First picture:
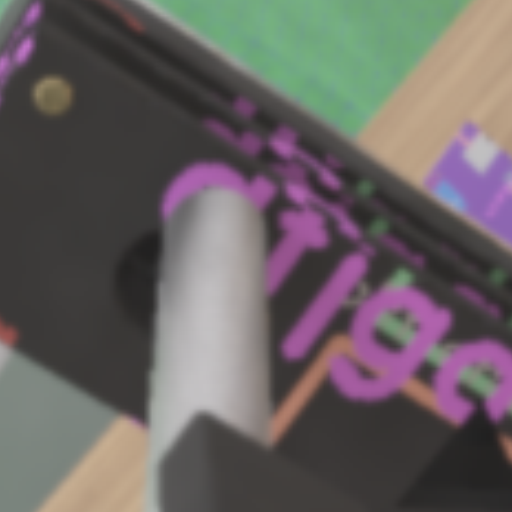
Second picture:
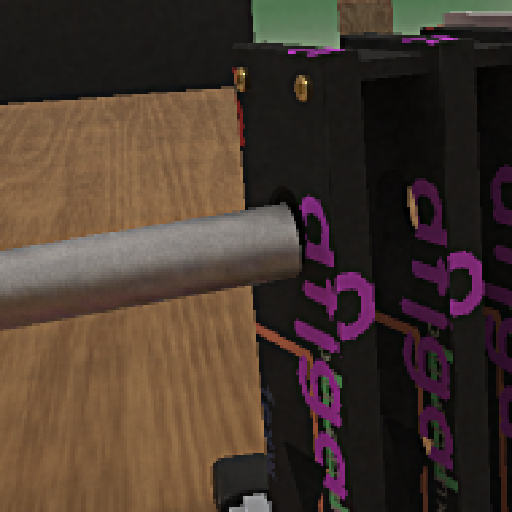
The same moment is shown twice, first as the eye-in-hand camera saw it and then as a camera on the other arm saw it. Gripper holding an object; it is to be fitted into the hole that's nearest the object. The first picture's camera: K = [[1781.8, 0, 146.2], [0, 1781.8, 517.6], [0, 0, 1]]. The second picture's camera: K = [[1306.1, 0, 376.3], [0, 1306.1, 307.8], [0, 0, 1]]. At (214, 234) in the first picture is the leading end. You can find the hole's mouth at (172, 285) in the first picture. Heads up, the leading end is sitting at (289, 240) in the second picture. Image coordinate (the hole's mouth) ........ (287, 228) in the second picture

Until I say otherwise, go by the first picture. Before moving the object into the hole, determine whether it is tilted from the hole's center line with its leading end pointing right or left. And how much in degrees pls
4 degrees right

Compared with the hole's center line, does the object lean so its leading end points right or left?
right

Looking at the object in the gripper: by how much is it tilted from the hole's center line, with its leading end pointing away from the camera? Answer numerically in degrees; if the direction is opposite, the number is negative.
-9

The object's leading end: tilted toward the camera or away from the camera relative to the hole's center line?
toward

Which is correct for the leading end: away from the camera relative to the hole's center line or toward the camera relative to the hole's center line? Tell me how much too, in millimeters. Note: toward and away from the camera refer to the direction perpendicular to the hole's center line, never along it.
6.8 mm toward

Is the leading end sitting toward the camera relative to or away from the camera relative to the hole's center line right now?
toward

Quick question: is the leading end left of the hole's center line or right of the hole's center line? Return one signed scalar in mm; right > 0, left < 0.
5.7

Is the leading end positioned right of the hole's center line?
yes
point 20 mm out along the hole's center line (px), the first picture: (177, 345)
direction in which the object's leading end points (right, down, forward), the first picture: [0.04, -0.59, 0.81]
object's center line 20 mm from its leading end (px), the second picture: (166, 261)
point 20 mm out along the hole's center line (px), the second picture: (174, 247)
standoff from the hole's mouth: 3.7 mm
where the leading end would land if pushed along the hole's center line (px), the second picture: (310, 236)
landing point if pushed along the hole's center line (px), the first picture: (213, 225)
